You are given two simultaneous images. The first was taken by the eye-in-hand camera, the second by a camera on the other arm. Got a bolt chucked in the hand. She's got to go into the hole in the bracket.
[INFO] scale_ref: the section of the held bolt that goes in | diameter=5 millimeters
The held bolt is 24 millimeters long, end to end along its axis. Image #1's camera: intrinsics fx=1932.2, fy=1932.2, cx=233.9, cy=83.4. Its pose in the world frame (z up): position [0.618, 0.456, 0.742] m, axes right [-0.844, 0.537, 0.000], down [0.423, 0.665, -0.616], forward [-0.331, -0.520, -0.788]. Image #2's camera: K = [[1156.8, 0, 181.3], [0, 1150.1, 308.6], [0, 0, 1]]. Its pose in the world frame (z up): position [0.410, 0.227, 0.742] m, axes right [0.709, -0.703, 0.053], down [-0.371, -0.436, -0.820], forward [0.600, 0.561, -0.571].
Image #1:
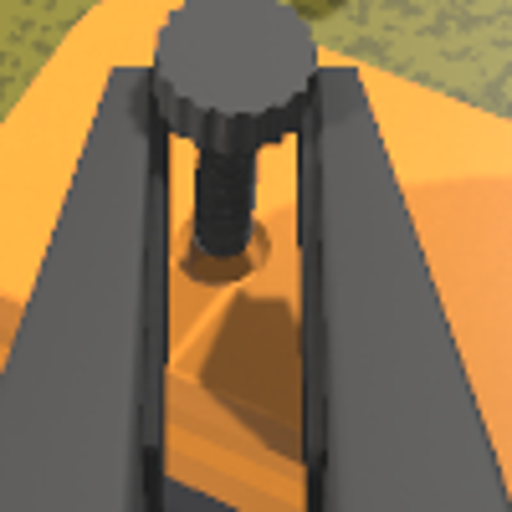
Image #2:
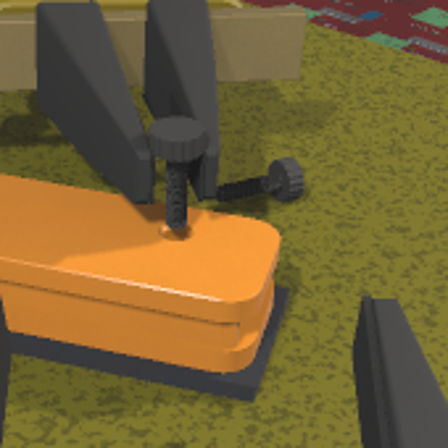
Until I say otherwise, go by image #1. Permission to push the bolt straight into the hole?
No. Tilt the bolt's rear end 3° to the left, pivoting on its tip. Then guide it straight in.
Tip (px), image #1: [221, 234]
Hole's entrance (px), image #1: [222, 246]
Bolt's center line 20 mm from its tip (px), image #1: [233, 82]
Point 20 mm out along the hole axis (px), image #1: [220, 99]
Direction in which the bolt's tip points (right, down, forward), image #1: [-0.05, 0.62, 0.78]
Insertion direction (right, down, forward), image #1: [0.00, 0.62, 0.79]
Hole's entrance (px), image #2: [175, 231]
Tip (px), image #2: [176, 224]
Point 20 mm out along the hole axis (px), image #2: [180, 152]
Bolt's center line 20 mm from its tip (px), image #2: [176, 144]
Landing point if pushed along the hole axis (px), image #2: [176, 231]
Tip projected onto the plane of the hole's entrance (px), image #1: [221, 247]
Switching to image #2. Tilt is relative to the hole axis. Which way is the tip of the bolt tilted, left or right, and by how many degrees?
Right, 3 degrees
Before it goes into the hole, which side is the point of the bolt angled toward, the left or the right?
It's angled toward the right.
